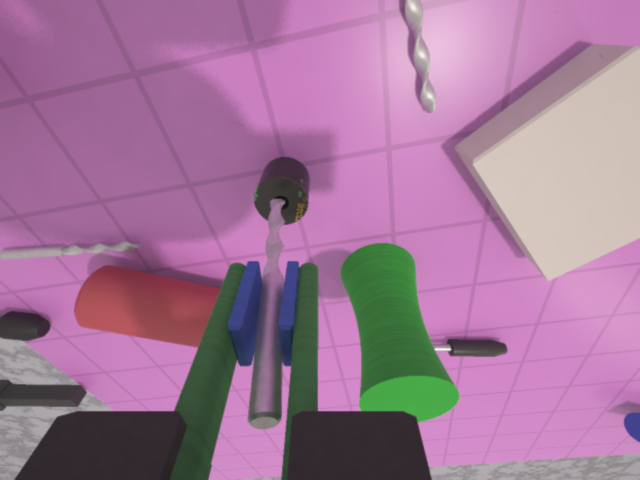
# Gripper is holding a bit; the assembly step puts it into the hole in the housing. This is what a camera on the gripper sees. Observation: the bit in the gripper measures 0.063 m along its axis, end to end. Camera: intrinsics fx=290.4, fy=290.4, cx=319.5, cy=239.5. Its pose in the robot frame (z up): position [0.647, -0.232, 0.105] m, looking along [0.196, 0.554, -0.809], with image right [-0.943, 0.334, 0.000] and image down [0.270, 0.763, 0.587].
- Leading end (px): [277, 201]
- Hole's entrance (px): [281, 202]
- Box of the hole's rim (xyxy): [273, 195, 289, 209]
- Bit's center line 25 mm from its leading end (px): [274, 250]
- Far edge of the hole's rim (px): [279, 209]
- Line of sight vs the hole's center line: 30°
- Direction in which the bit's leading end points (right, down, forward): [-0.09, -0.58, 0.81]
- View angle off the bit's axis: 28°
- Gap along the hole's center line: 6 mm
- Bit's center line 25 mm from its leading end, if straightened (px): [265, 251]
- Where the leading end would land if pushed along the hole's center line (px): [279, 193]

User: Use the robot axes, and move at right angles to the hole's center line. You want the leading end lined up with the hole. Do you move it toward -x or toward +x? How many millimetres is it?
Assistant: 1 mm +x

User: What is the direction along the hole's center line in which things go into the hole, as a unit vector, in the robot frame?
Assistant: [0.00, 0.00, -1.00]

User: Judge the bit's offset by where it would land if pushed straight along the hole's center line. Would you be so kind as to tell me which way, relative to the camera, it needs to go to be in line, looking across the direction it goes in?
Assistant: Away from the camera

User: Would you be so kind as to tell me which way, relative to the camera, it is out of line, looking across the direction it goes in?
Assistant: Toward the camera

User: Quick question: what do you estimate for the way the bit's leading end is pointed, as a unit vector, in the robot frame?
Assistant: [0.09, -0.03, -1.00]

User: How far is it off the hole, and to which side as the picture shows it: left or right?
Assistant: 1 mm to the left

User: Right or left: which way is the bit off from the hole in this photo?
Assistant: It's off to the left.

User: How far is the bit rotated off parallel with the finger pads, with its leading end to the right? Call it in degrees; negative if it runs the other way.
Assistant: -5

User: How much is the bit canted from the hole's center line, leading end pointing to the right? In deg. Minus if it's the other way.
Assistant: -5

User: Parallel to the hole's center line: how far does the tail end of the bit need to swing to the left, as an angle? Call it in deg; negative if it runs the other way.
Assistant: 5

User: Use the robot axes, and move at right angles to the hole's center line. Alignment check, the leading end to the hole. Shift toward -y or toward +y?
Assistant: +y

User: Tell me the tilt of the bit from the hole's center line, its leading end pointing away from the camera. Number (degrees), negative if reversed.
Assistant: 2

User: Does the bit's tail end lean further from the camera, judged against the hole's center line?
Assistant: No

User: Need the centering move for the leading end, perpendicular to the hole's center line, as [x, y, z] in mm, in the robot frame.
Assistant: [1.0, 3.3, 0.0]
